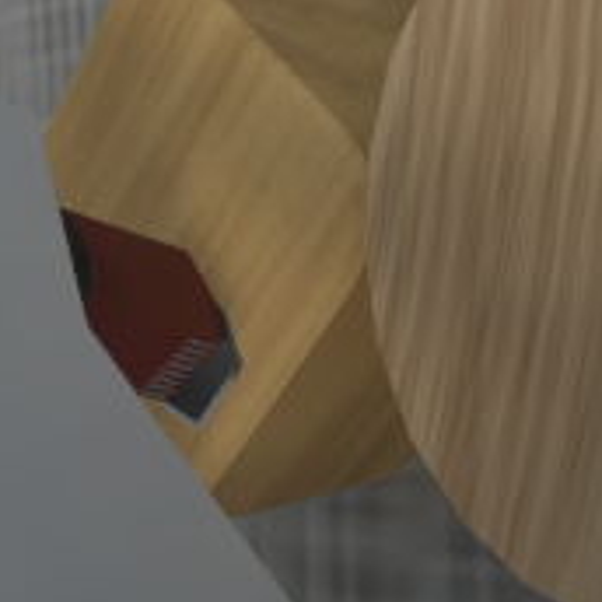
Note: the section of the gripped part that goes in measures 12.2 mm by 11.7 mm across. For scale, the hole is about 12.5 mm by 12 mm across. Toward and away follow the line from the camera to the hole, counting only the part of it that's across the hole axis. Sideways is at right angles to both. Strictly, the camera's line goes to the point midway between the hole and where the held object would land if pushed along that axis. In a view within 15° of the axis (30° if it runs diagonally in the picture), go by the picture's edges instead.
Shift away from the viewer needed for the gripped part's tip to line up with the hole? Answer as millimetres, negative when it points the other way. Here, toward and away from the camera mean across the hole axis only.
2.4
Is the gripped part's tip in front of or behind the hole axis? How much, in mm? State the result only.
2.4 mm in front
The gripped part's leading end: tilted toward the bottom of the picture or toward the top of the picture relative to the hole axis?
Down
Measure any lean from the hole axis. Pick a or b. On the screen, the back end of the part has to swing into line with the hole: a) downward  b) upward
a
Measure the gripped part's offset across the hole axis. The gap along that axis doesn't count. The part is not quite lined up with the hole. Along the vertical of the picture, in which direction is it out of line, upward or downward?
Upward
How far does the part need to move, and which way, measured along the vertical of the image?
2.3 mm toward the bottom
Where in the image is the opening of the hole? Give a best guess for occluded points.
(186, 352)
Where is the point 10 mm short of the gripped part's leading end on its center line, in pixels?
(97, 310)
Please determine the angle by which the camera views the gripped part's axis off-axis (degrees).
48
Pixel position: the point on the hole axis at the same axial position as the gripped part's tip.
(159, 356)
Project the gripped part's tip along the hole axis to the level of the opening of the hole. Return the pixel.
(199, 328)
